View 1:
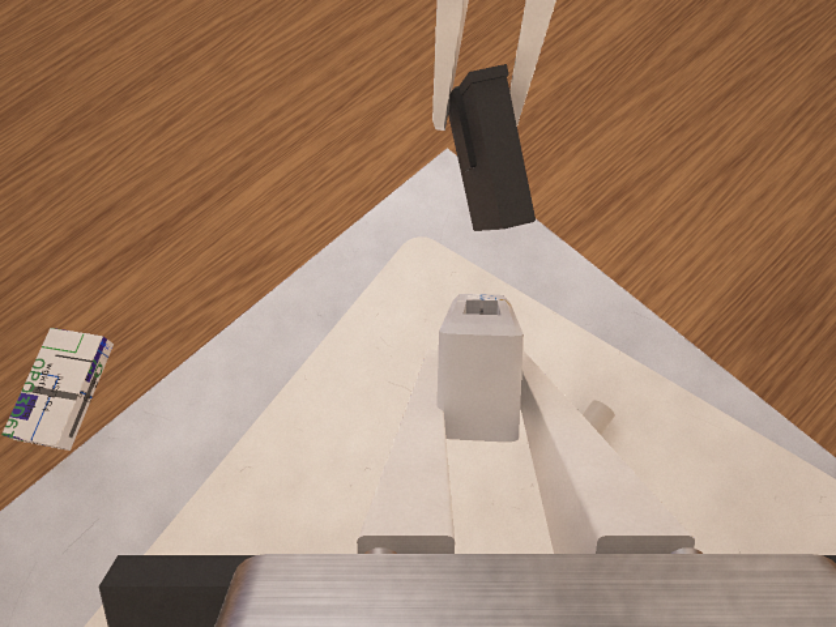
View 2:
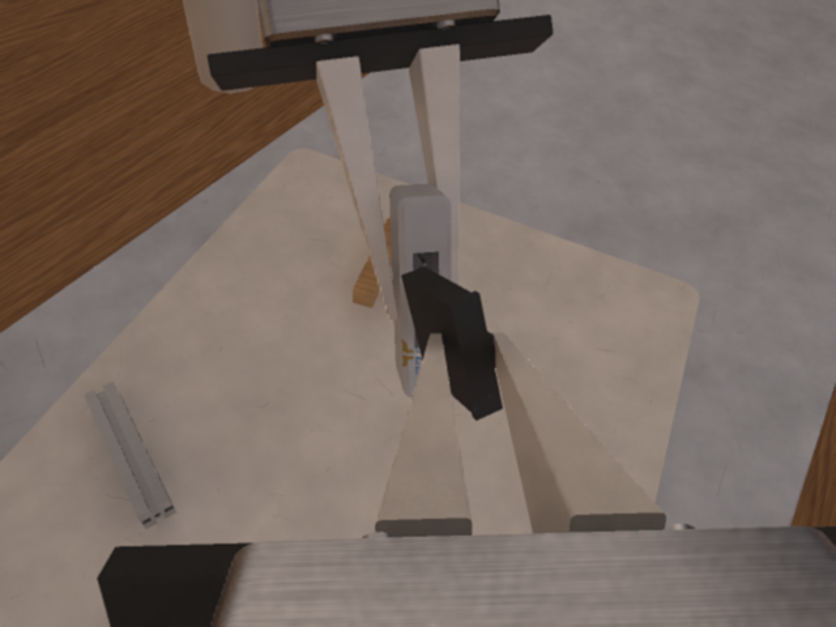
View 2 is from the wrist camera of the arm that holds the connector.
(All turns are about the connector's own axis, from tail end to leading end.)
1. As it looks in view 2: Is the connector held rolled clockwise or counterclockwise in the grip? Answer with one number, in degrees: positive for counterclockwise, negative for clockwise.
13
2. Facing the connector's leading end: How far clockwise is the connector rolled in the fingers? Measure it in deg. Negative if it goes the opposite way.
13
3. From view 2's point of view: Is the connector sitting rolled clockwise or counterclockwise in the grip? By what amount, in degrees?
Counterclockwise, 13°
